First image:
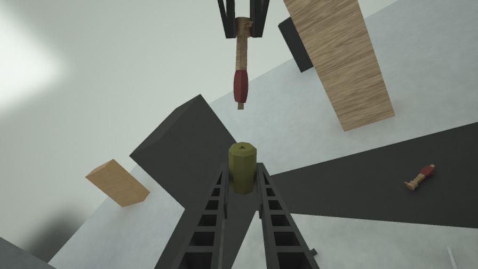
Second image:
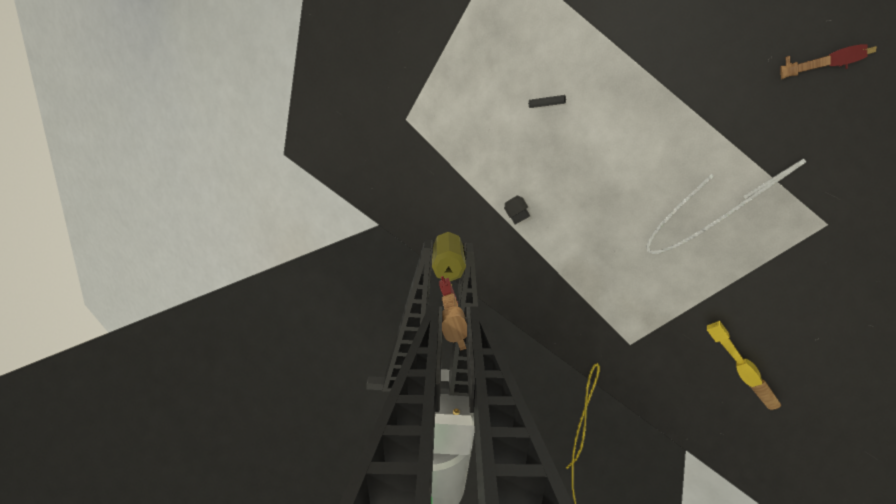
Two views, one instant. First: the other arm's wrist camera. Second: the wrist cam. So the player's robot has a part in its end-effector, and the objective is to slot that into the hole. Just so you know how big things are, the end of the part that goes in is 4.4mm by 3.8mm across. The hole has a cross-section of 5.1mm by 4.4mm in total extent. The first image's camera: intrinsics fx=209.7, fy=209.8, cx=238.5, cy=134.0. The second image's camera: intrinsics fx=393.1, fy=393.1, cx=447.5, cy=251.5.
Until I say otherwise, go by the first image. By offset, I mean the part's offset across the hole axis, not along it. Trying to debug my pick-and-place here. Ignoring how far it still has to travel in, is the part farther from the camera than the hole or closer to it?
Farther
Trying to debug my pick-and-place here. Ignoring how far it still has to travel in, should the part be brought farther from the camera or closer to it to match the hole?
Closer
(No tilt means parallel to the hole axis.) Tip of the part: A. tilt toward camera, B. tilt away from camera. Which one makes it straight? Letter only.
B
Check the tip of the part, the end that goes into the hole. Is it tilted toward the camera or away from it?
Toward the camera
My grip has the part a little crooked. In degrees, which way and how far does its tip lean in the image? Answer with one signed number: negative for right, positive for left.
2°
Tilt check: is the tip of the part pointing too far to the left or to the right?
left
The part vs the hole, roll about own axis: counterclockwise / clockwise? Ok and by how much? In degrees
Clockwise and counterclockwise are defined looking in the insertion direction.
Hard to tell from this view: probably between 16° counterclockwise and 51° counterclockwise. A closer look or another angle would help.
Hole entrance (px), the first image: [242, 147]
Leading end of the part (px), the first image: [239, 109]
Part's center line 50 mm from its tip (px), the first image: [242, 27]
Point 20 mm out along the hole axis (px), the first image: [242, 121]
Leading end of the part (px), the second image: [446, 283]
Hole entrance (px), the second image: [448, 270]
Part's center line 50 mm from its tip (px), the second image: [454, 323]
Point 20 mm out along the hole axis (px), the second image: [449, 286]
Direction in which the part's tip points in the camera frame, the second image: [-0.06, -0.25, 0.97]
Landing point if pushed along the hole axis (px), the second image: [446, 262]
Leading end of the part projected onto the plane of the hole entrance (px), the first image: [240, 144]
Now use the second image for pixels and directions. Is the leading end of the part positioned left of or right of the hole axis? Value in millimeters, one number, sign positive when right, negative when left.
-1.3
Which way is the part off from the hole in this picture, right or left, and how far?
Left, 1.3 mm
